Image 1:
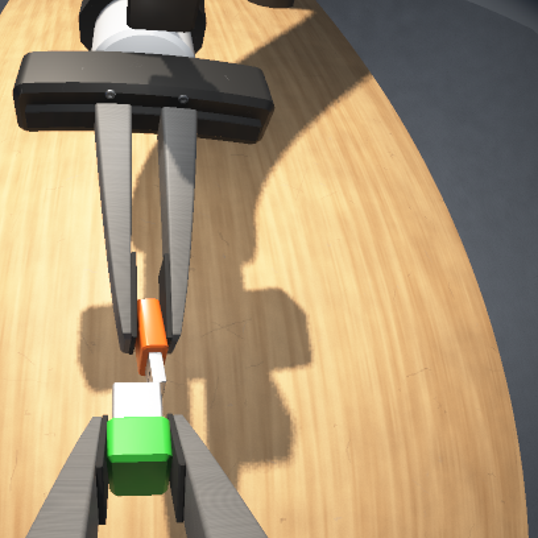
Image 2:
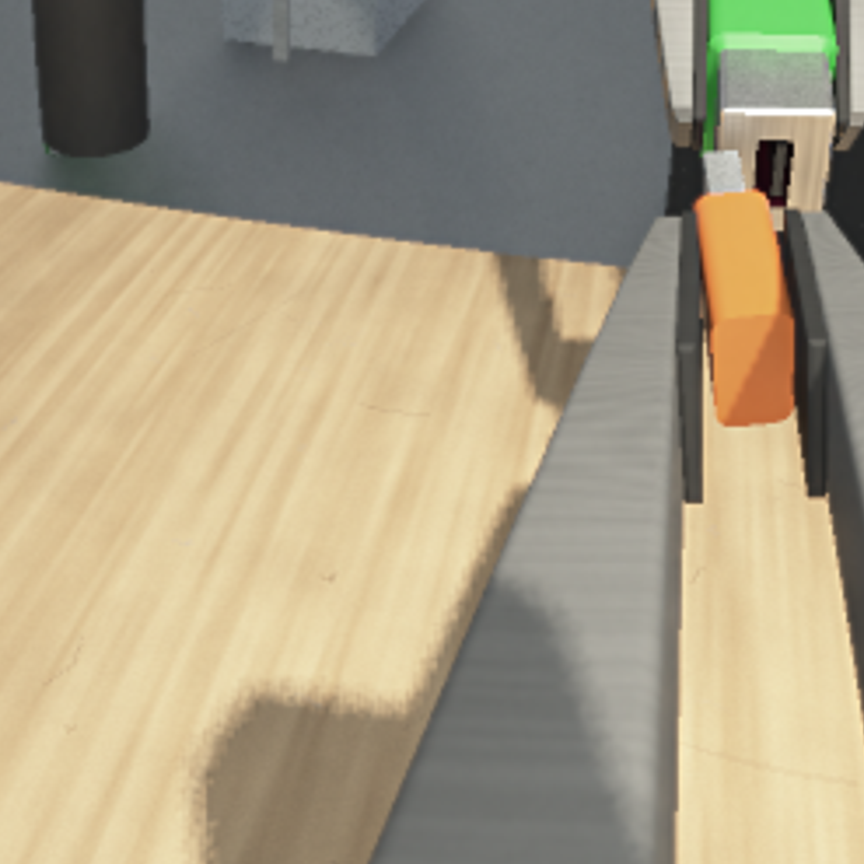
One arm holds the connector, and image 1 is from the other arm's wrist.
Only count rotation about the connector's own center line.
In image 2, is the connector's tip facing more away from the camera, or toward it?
away
